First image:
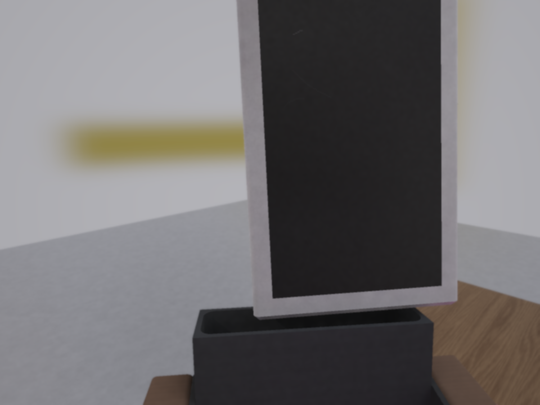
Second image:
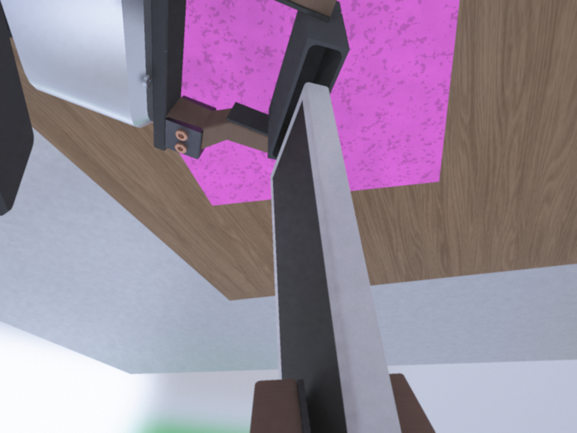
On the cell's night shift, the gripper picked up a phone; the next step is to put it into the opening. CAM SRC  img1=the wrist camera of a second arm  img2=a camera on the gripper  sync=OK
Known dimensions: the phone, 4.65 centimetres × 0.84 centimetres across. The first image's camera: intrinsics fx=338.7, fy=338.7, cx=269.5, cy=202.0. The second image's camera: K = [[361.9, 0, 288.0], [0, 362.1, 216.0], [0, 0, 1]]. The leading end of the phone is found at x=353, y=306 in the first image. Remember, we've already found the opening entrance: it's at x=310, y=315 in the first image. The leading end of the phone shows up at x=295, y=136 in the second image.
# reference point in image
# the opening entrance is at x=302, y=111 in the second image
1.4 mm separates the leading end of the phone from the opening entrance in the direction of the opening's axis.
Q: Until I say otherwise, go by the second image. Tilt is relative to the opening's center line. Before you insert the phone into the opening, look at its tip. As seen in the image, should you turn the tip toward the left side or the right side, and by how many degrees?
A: The right side, 2.5 degrees
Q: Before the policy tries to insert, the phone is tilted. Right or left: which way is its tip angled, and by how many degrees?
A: Left, 2.5 degrees
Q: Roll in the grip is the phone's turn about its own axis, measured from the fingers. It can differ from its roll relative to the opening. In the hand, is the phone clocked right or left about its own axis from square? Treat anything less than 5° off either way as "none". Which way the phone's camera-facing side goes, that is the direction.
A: Right
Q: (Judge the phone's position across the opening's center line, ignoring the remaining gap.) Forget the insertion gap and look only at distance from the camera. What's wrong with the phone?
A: Too far from the camera.
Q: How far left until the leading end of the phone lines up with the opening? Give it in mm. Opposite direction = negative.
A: -3.0
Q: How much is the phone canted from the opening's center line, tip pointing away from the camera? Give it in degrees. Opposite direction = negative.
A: 0.7
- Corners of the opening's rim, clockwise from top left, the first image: x=204, y=311, x=401, y=300, x=425, y=320, x=199, y=334
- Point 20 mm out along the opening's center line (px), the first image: x=309, y=230
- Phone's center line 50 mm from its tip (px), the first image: x=347, y=87
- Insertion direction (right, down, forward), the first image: [0.02, 0.99, 0.12]
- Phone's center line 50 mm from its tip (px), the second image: x=308, y=250
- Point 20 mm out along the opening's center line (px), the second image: x=305, y=151
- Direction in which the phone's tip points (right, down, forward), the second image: [-0.06, -0.80, 0.59]
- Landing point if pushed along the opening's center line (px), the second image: x=295, y=133
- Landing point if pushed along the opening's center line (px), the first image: x=353, y=312
